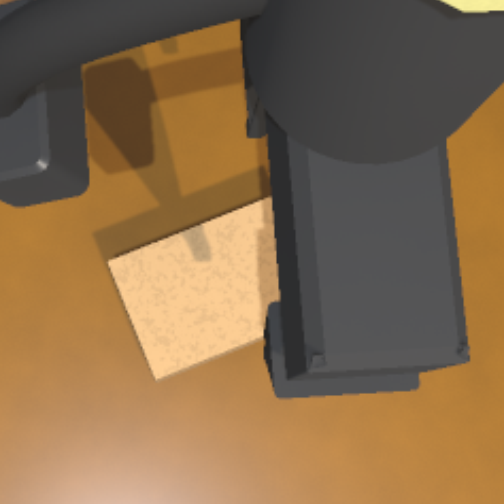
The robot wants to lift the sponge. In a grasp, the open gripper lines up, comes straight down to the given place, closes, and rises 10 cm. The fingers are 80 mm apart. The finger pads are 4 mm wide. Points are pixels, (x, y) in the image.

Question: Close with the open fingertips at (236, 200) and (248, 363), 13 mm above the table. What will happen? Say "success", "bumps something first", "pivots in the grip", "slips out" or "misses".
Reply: success
